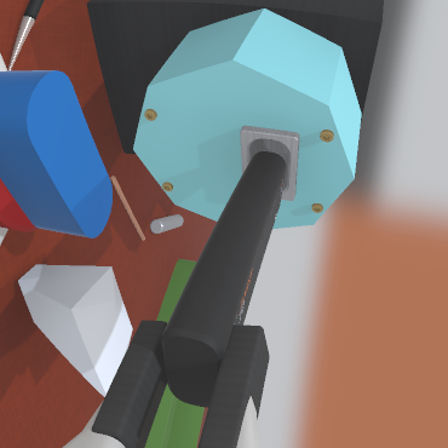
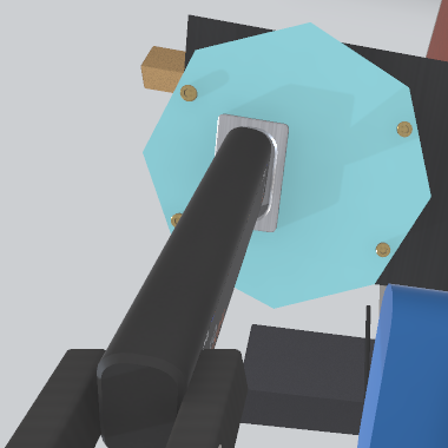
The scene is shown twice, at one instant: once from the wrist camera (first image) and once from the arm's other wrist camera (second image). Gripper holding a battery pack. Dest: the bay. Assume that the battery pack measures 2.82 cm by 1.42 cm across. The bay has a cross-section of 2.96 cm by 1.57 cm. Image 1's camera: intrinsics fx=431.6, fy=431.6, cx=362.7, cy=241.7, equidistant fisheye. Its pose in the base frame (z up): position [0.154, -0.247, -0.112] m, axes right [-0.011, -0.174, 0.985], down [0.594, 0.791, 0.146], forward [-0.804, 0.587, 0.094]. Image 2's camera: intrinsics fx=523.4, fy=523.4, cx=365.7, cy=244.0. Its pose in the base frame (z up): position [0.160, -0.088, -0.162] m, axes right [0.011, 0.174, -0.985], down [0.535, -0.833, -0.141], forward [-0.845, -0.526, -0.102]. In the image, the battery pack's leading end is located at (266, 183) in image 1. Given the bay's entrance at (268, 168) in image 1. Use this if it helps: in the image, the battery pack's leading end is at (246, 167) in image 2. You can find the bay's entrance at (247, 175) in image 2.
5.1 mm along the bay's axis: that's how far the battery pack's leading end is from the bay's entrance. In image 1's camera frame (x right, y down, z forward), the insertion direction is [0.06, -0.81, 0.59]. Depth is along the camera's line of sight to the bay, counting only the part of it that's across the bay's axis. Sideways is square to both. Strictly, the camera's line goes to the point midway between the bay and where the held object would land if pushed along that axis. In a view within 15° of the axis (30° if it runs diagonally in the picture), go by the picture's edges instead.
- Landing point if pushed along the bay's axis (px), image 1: (268, 173)
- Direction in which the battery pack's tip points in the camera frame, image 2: [0.00, -0.57, 0.83]
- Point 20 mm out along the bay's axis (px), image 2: (237, 184)
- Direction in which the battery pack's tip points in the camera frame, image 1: [0.00, -0.57, 0.83]
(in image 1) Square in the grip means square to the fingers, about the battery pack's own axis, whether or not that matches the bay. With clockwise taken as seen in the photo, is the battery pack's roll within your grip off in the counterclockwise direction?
No
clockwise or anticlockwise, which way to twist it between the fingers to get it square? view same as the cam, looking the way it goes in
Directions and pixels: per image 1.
anticlockwise
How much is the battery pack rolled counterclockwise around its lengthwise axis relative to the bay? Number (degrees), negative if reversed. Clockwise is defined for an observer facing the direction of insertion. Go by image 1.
-4
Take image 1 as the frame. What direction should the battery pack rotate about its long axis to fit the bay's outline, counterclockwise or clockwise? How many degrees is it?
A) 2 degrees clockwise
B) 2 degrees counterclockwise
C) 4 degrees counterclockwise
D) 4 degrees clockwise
C
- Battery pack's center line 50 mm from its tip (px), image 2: (206, 260)
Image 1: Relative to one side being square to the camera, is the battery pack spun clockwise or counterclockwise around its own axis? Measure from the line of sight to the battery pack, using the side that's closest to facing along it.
Counterclockwise
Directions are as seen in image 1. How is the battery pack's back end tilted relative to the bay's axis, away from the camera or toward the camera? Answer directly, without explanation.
Toward
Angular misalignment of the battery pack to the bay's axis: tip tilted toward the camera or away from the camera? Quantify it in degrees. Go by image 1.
Away, 19 degrees
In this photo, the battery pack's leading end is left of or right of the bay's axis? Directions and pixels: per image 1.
Right
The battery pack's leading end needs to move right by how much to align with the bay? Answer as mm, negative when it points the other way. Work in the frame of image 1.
-1
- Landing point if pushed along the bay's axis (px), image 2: (248, 166)
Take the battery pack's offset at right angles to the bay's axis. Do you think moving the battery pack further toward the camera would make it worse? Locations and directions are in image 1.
No
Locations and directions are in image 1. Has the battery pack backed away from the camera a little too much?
Yes
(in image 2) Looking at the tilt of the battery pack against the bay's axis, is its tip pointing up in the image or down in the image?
Up
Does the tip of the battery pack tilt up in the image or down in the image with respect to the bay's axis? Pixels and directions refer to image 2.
Up
